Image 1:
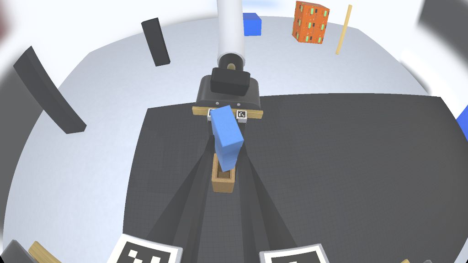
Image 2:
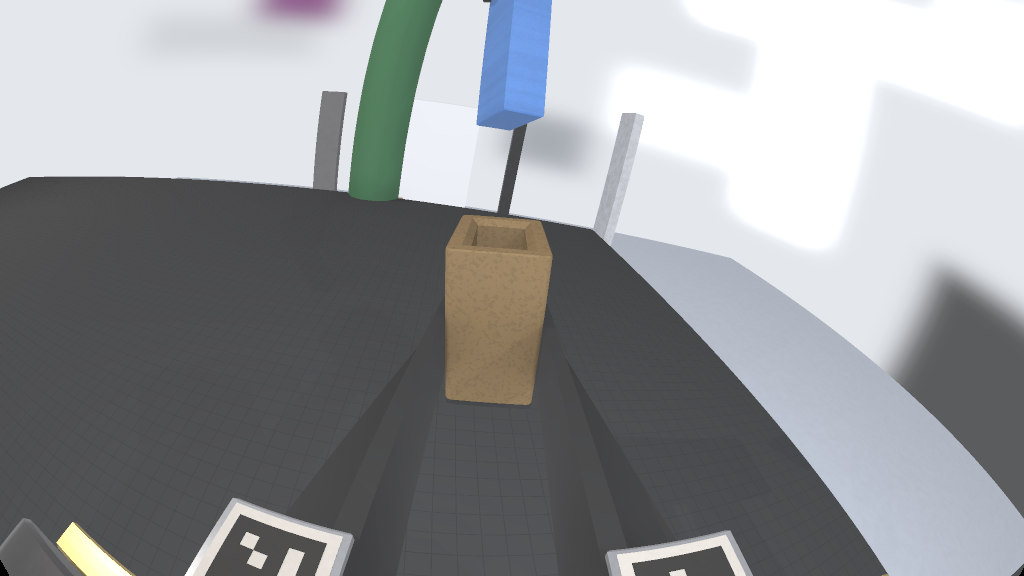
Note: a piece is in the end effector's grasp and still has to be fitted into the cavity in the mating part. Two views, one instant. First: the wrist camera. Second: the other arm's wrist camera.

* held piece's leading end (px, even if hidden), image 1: [224, 160]
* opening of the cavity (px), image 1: [223, 167]
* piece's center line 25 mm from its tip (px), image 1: [224, 153]
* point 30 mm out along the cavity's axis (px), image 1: [224, 156]
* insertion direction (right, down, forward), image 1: [-0.07, 0.60, 0.80]
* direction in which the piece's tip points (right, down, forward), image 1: [-0.07, 0.41, 0.91]
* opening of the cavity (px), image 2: [500, 231]
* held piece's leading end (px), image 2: [507, 121]
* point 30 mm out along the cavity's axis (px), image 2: [509, 129]
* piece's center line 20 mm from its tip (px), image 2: [513, 60]
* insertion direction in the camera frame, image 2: [-0.09, 0.92, 0.39]
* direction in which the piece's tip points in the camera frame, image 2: [-0.08, 0.98, 0.17]
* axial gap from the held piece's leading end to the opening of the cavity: 32.6 mm
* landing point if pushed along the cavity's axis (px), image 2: [498, 226]
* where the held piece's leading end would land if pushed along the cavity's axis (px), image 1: [224, 171]

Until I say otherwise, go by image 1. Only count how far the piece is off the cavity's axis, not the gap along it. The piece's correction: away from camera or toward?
Away from the camera.

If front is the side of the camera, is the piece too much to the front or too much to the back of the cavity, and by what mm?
Too much to the front, 5.8 mm.

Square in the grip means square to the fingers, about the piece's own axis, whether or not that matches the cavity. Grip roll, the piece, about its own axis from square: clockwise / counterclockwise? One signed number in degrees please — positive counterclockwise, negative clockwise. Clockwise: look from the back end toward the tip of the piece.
22

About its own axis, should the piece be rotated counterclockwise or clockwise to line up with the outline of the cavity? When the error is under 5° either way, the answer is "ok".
clockwise

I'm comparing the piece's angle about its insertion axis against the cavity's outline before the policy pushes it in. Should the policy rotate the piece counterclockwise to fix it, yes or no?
No.

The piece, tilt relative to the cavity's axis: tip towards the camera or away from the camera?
away

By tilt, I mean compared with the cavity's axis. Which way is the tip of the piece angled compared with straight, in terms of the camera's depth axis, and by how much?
Away from the camera, 13°

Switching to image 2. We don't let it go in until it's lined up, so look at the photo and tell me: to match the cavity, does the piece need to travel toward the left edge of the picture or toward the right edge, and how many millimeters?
Toward the right edge, 0.8 mm

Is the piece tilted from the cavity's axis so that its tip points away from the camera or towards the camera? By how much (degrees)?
13° towards
